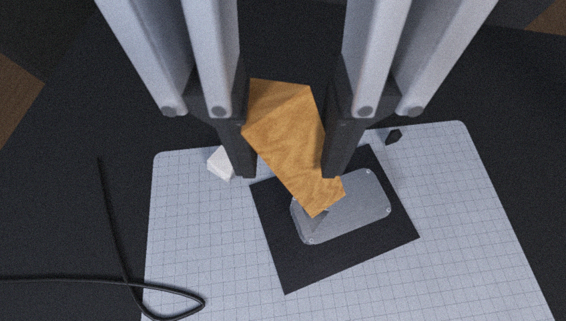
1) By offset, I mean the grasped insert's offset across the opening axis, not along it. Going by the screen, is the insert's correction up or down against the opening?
The correction is down on the screen.
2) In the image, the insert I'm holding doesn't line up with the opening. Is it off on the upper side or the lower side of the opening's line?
upper
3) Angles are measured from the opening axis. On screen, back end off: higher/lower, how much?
Higher, 10°
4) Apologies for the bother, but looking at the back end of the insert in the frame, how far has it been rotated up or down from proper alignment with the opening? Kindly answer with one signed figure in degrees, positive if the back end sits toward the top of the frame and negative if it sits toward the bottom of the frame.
+10°
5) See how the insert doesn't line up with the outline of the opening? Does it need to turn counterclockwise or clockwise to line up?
counterclockwise
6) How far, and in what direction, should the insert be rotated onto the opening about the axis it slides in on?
19 degrees counterclockwise
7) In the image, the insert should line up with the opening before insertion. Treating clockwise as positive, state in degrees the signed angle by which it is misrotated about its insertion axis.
+19°
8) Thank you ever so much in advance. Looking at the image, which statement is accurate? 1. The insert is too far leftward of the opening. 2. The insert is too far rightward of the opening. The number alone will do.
1
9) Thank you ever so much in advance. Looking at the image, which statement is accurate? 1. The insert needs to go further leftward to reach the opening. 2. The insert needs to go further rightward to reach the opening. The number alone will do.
2
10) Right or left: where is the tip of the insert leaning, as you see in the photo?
right
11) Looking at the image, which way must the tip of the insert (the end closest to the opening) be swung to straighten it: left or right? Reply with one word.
left
